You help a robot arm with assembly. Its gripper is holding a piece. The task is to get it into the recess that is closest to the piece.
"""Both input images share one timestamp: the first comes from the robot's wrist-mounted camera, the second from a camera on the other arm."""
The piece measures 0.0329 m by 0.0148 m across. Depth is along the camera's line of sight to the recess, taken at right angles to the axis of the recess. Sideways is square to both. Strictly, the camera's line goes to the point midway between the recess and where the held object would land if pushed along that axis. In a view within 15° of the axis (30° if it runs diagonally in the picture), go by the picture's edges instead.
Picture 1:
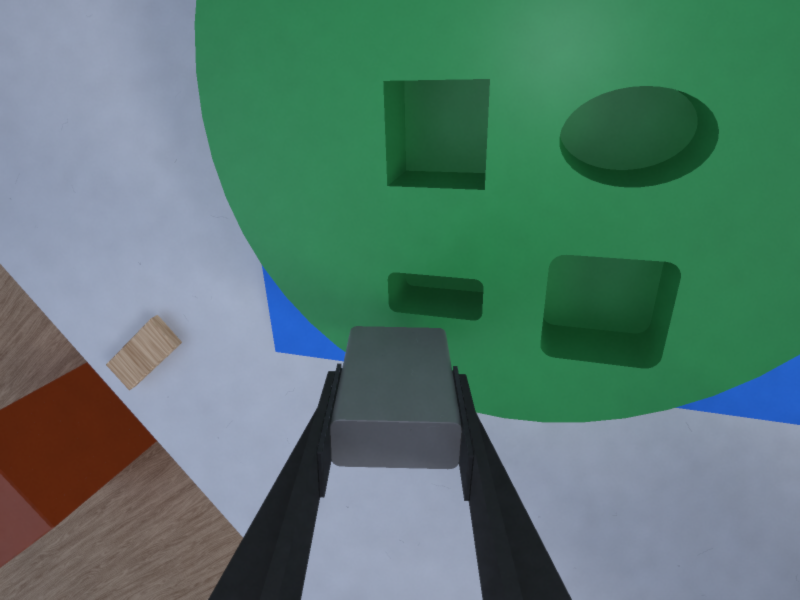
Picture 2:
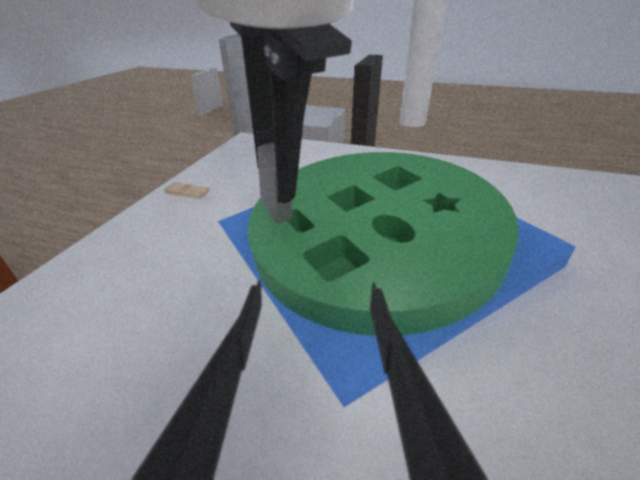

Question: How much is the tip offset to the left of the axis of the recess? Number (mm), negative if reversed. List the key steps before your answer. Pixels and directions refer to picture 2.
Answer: Tip at (275, 207), recess at (298, 220)
Gap along the axis ≈ 13.7 mm
Pushed straight in, it lands at (278, 221)
Its miss has a component of 19.3 px to the left
Scale that way ≈ 1.19 px/mm
Offset = 19.3 / 1.19 = 16.2 mm
So: 16.2

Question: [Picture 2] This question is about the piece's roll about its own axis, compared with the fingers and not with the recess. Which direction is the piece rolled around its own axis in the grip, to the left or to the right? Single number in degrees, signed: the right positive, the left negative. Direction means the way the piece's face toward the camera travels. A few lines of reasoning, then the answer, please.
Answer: Across its tip, its midline runs from (267, 210) to (283, 205)
Square in the fingers, that would run from (267, 210) to (283, 205)
So it's rolled about 0°
So: 0

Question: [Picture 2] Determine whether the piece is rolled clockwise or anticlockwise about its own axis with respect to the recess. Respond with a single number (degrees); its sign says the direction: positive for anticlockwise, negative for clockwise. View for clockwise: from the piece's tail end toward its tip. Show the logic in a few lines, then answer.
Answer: Across its tip, its midline runs from (267, 210) to (283, 205)
Matched to the recess, that would run from (267, 210) to (283, 204)
So it's rolled about 2° clockwise
So: -2

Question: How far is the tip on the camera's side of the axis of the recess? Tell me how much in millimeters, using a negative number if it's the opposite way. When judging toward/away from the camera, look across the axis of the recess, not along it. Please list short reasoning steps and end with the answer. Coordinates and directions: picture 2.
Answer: Picture 2: tip at (275, 207), recess at (298, 220)
Picture 1: tip at (397, 345), recess at (434, 296)
Let g be the gap along the axis, d the offset away from picture 2's camera, and s the offset to the right in picture 2
s ≈ -16.2 mm
In picture 2 it looks 13.2 mm out along the axis: 0.81 g + 0.58 d + 0.02 s = 13.2
In picture 1 it looks -3.7 mm across the axis (right is positive): -1.0 d - 0.03 s = -3.7
Solving: g = 13.7 mm, d = 4.2 mm
So: -4.2

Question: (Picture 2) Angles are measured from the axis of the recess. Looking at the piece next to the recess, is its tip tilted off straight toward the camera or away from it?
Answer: Its tip is tilted off away from the camera.

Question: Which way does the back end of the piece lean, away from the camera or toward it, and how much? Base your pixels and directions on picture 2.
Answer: Toward the camera, 14 degrees.

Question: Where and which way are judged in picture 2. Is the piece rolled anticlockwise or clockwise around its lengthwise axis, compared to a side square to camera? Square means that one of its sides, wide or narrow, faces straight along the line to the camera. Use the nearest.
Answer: Anticlockwise
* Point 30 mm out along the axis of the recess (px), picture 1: (413, 339)
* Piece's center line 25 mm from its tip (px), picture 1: (396, 386)
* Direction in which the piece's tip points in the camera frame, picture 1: [0.02, -0.40, 0.92]
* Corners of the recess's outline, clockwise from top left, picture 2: (280, 214), (296, 208), (316, 226), (299, 234)
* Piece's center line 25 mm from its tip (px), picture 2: (275, 185)
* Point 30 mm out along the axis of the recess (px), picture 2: (293, 190)
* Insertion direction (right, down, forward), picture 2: [0.10, 0.77, 0.62]
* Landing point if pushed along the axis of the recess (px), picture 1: (407, 326)
